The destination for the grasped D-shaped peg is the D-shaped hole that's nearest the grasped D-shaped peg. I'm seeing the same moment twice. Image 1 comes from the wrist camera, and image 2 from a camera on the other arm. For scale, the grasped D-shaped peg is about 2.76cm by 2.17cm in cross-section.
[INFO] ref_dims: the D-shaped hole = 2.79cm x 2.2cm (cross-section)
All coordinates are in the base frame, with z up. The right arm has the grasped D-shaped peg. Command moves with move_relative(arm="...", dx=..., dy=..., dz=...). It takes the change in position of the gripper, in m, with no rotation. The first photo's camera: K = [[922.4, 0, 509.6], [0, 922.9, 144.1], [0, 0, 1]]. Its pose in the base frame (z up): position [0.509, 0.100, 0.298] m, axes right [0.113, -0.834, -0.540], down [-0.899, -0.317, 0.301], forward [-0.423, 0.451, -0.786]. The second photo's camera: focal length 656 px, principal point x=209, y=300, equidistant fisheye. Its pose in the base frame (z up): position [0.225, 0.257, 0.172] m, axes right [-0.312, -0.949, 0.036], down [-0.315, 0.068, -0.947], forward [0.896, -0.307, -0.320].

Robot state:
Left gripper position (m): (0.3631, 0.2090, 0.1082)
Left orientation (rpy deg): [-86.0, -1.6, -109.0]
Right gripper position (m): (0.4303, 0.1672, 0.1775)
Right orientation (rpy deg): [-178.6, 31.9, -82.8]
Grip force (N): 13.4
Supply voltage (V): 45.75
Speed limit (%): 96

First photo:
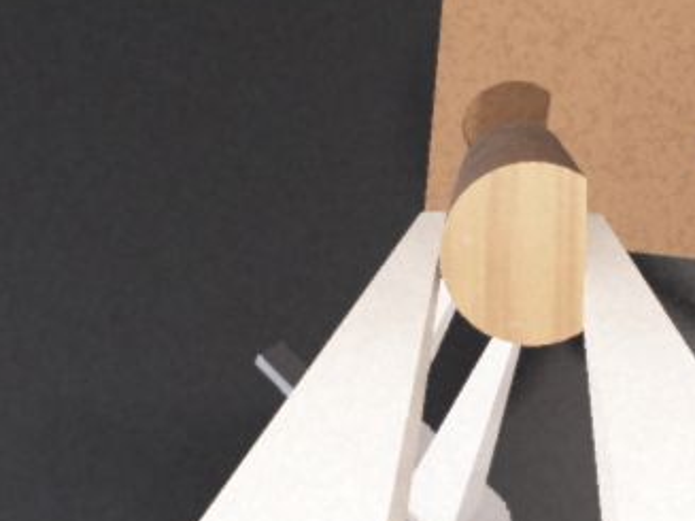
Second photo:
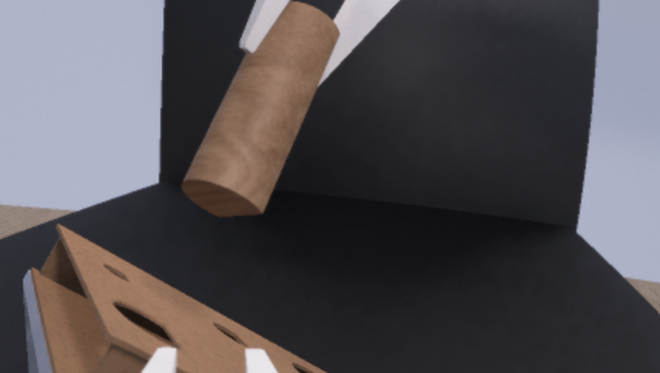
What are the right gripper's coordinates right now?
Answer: (0.4303, 0.1672, 0.1775)
